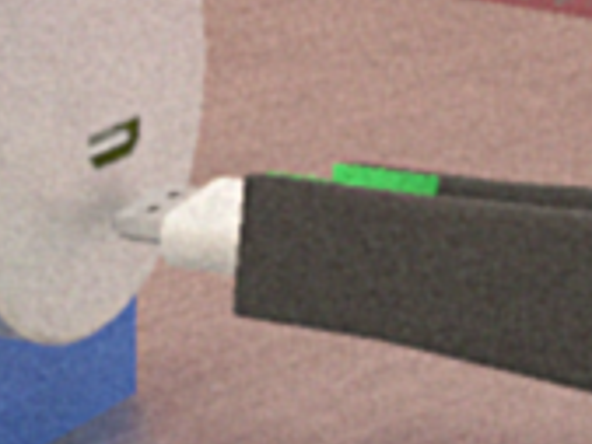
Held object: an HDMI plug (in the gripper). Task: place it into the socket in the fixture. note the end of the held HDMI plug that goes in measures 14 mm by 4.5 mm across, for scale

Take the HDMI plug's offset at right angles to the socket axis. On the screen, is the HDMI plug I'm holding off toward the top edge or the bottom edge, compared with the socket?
bottom
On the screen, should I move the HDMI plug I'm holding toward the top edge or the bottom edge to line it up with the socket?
top
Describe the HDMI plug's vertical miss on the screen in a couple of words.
Too far down
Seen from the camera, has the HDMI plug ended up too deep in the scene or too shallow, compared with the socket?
Too deep
